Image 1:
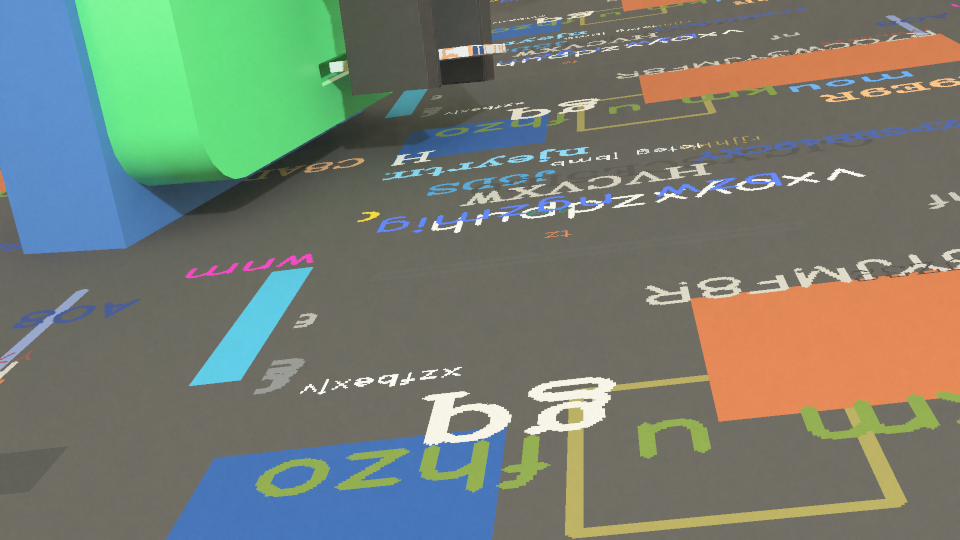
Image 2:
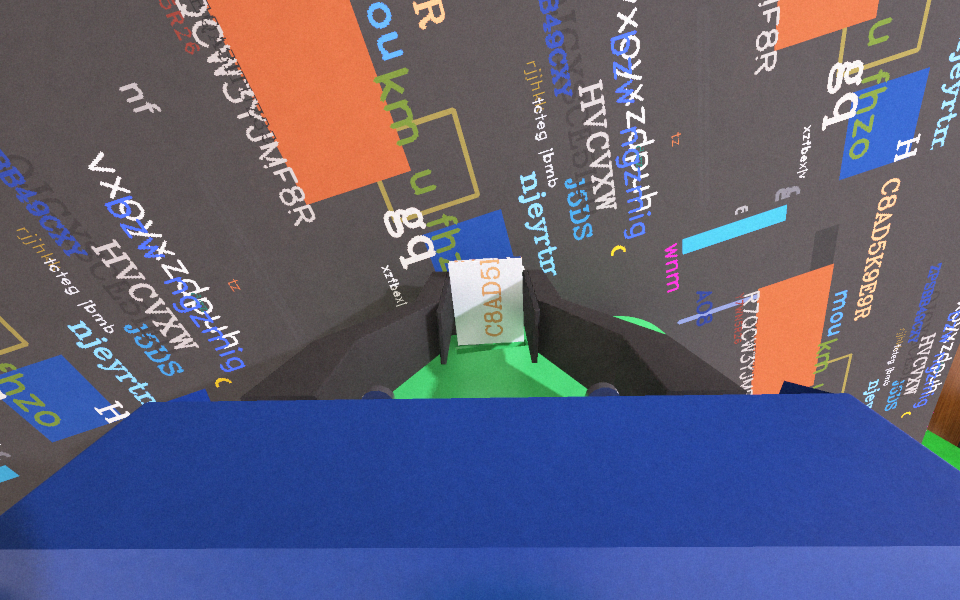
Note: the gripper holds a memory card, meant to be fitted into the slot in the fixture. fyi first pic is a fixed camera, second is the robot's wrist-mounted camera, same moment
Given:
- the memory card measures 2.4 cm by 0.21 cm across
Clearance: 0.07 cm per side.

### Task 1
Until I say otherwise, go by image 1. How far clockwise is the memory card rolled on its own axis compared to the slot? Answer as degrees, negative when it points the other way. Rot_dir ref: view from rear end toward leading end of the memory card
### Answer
9
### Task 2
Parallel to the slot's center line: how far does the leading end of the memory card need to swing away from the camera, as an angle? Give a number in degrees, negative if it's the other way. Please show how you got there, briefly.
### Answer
Leading end at [351, 65]
30 mm back along its center line: [480, 50]
If it were straight, that would be at [479, 52]
The difference has a component of 1.2 px away from the camera
At about 1.53 px/mm, that's 1.2 / 1.53 = 0.8 mm
Its rear end leans asin(0.8 / 30) = 2° that way, so its leading end points towards the camera
Final answer: 2
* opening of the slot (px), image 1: [345, 63]
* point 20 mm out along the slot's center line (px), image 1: [429, 54]
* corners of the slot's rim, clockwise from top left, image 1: [320, 66], [366, 45], [369, 60], [323, 83]
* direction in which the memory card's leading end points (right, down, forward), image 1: [-0.95, 0.06, 0.32]
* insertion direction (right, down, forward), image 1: [-0.94, 0.04, 0.34]
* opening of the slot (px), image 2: [491, 346]
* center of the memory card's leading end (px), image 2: [491, 342]
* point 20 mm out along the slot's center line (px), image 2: [489, 296]
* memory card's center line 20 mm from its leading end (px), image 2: [487, 292]
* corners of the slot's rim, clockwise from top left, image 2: [456, 348], [524, 339], [526, 344], [457, 353]
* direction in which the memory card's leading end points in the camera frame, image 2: [0.08, 0.90, 0.43]
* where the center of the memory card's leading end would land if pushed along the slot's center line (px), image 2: [491, 345]
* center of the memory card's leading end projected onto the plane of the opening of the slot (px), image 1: [346, 66]
